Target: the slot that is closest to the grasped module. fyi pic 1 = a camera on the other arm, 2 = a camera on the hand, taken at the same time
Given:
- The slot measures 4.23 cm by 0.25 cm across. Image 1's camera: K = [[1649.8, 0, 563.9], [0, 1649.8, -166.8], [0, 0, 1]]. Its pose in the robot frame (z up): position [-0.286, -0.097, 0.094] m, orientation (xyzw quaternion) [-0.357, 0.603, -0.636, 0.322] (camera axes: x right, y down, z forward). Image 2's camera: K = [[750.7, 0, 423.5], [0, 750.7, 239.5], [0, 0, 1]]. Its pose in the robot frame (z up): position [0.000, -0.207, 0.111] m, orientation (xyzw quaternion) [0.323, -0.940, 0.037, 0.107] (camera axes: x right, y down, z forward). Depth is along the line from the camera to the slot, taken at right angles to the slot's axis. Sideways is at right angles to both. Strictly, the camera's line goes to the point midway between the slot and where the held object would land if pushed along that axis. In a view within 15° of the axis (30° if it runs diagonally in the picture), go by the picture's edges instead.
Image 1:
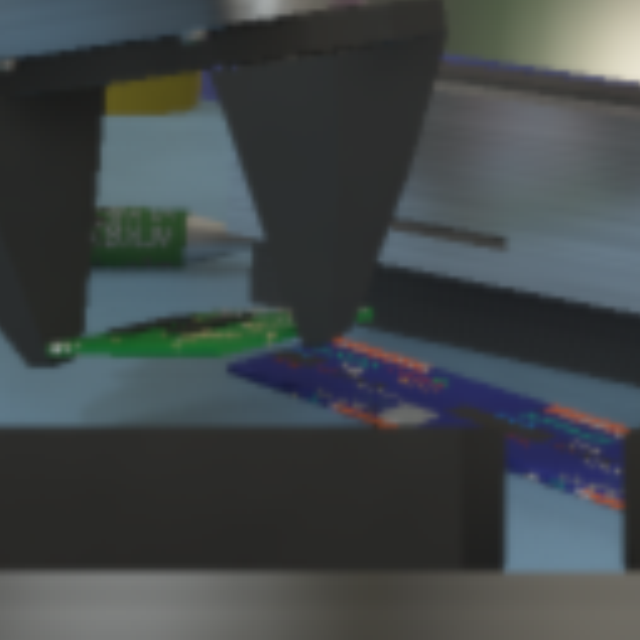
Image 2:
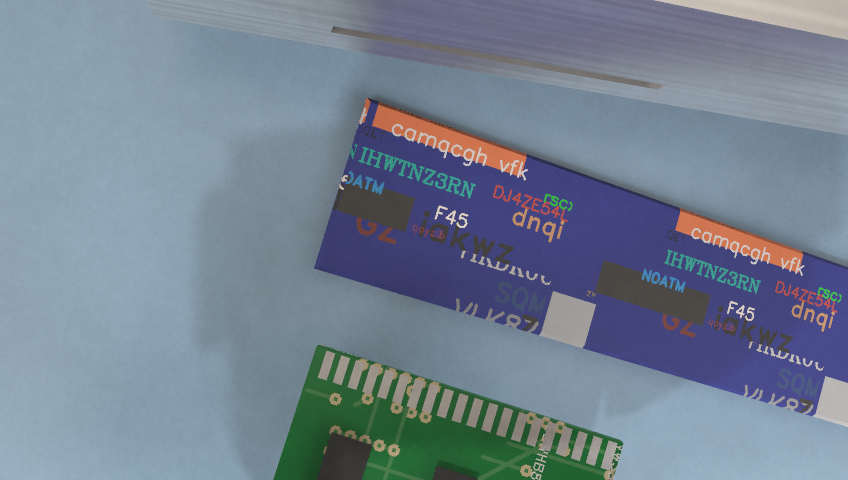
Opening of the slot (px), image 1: (407, 226)
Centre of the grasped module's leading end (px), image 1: (283, 314)
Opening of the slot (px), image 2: (505, 59)

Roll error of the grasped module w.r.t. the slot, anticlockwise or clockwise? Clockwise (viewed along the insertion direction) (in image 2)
Anticlockwise

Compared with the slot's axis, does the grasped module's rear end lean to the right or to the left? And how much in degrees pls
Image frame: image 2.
Left, 11 degrees

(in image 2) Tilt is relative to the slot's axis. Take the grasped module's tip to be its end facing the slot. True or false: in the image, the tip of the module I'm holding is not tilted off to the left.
True
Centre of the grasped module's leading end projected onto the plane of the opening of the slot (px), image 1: (414, 266)
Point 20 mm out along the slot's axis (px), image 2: (488, 223)

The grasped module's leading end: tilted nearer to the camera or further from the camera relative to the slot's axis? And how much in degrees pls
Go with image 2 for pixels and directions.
Further, 4 degrees

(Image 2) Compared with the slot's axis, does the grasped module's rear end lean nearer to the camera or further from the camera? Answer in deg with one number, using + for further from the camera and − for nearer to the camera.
-4
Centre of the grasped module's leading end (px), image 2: (469, 392)
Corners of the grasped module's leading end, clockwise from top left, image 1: (201, 311), (372, 307), (373, 318), (202, 320)
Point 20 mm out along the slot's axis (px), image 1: (348, 245)
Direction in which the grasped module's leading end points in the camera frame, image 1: [0.61, 0.06, 0.79]
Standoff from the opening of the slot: 41.6 mm

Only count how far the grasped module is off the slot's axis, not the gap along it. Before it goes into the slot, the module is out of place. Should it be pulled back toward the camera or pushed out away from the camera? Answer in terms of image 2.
Pulled back
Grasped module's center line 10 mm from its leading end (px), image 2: (446, 467)
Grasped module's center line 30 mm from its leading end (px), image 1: (134, 349)
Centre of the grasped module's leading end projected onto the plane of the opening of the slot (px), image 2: (503, 75)
